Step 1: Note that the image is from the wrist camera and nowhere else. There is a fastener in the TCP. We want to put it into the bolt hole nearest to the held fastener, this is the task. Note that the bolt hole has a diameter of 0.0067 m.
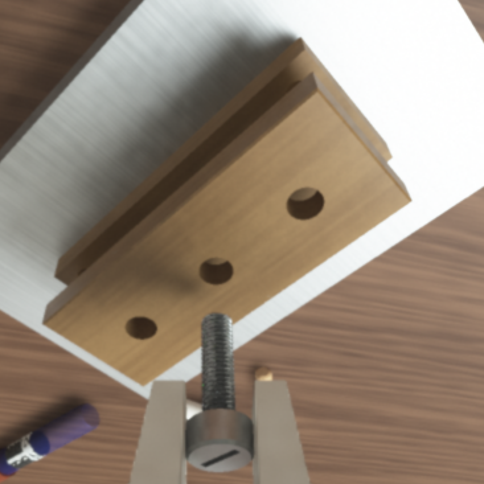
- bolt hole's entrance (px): (216, 271)
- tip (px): (216, 321)
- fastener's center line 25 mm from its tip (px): (219, 439)
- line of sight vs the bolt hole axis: 39 deg
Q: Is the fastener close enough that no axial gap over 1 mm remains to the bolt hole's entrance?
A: no
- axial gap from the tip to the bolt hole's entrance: 7.8 mm
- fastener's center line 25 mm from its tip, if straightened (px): (219, 427)
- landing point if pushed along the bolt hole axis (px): (215, 294)
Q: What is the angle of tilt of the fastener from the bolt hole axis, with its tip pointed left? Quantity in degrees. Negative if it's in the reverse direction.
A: 0
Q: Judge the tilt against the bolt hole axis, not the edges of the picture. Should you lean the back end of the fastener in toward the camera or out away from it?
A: toward
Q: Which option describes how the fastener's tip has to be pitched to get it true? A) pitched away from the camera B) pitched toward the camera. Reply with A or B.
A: A
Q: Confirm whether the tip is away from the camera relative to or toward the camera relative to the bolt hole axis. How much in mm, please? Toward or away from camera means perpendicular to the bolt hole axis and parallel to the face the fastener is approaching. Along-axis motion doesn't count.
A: away, 5.9 mm
